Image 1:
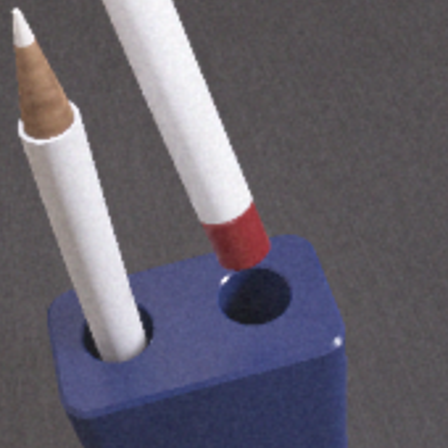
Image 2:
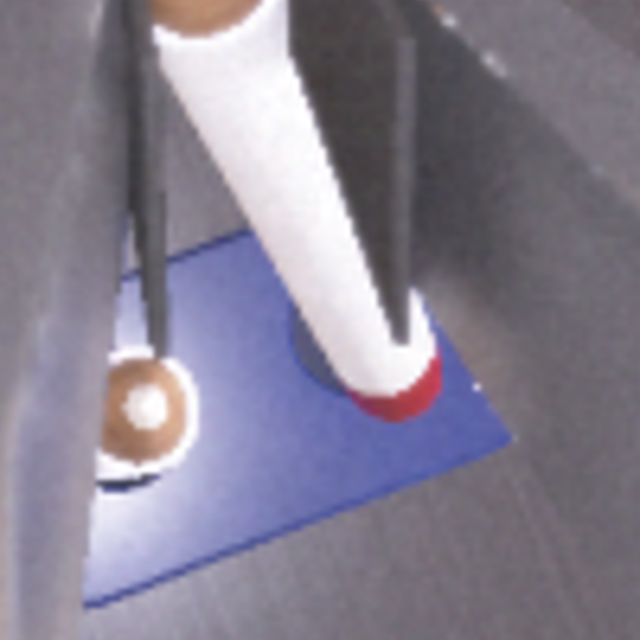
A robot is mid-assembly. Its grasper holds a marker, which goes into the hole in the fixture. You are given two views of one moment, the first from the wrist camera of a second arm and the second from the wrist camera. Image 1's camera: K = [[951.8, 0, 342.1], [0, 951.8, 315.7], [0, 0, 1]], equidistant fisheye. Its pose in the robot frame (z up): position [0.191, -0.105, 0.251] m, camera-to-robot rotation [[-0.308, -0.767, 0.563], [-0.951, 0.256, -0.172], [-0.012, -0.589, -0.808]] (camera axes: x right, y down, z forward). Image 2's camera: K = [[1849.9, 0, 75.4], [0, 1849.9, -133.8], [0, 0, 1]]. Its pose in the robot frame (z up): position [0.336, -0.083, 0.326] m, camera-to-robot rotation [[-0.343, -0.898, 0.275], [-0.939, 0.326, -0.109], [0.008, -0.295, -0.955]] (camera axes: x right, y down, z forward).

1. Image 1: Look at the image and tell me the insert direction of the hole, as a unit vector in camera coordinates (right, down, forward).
[0.01, 0.59, 0.81]

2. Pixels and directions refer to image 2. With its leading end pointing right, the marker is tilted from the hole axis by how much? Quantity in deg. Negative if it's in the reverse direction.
16

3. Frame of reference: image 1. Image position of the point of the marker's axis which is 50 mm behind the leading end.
(163, 63)

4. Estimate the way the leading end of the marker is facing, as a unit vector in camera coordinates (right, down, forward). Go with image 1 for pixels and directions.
[0.28, 0.74, 0.61]

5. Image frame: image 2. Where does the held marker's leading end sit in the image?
(393, 373)

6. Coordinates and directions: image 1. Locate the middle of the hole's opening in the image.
(254, 294)

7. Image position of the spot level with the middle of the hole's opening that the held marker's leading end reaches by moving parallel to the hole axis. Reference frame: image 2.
(364, 379)

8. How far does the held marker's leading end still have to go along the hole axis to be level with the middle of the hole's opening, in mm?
23.6 mm

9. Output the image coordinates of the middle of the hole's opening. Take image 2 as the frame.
(355, 326)

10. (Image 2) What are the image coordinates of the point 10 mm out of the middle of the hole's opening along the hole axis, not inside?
(367, 322)

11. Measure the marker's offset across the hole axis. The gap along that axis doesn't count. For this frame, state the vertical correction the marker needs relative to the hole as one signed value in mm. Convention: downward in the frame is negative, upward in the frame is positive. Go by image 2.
+7.1 mm

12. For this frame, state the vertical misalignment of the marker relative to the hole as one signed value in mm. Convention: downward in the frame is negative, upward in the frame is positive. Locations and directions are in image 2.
-7.1 mm

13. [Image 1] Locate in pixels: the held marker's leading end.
(246, 256)

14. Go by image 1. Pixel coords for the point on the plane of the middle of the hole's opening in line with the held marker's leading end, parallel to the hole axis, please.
(255, 317)

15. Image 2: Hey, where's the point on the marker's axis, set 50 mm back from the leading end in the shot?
(331, 243)

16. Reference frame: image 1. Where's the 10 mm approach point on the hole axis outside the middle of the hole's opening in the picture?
(250, 269)

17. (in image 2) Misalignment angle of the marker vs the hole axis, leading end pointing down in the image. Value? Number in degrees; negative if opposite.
13

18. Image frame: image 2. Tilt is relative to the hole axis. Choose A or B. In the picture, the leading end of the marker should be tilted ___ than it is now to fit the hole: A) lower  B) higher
B
